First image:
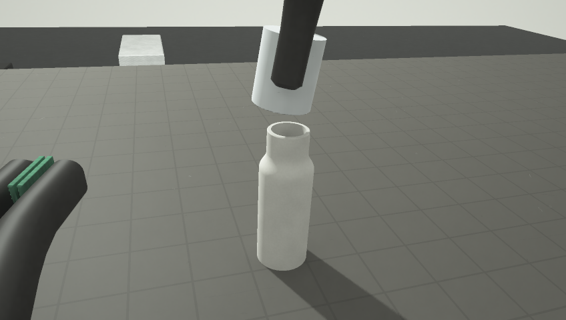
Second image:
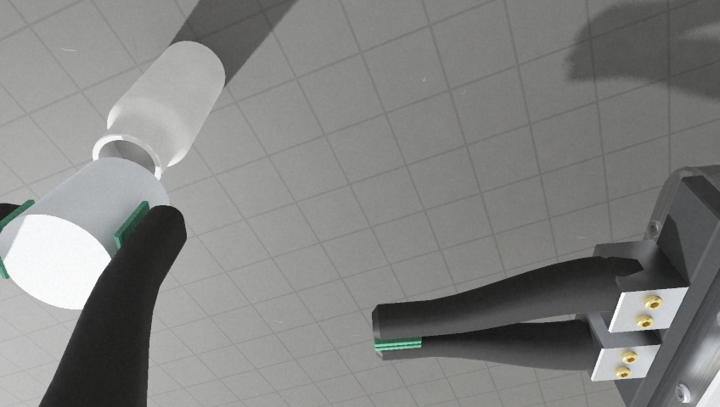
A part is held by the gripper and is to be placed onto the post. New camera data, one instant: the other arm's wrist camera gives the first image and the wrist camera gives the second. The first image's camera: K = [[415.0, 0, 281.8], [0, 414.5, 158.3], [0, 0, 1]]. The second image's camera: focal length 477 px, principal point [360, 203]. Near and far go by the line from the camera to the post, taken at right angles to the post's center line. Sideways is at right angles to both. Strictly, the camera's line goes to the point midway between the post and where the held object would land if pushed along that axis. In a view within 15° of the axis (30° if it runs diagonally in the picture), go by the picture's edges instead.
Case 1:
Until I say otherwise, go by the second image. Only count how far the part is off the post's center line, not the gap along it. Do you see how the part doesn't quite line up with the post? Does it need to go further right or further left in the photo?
It needs to go further left.

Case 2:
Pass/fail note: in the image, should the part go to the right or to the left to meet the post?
To the left

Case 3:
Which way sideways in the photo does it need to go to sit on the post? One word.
left

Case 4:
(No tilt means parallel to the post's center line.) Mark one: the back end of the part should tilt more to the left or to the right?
right

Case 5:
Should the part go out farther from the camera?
No

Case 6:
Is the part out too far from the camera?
Yes

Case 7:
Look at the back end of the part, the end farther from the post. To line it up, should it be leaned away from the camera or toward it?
Away

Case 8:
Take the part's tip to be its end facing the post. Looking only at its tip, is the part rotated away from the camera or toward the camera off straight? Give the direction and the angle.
Away from the camera, 4°

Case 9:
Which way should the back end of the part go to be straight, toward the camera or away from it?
Away from the camera, by 4°.
